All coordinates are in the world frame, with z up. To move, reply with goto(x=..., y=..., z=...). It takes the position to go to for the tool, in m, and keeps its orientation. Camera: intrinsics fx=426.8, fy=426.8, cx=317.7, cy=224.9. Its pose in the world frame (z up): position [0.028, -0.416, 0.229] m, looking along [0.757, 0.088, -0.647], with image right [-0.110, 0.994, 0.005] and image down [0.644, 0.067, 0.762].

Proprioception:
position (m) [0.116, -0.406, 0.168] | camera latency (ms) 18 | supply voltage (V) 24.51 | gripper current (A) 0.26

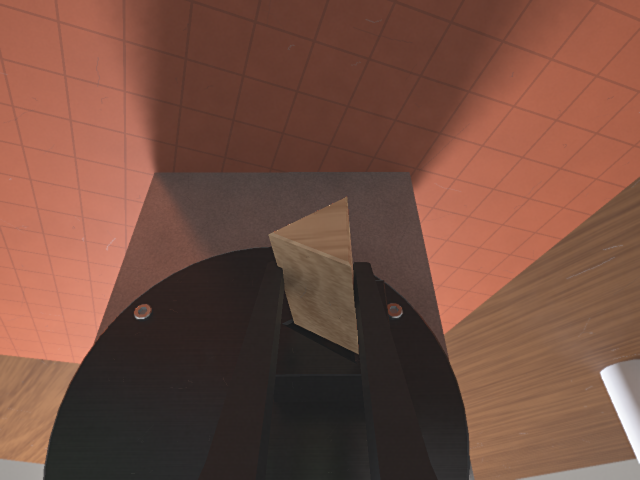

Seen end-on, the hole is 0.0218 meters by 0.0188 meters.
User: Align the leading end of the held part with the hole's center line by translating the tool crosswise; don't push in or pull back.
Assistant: goto(x=0.116, y=-0.407, z=0.168)

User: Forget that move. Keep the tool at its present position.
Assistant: goto(x=0.116, y=-0.406, z=0.168)
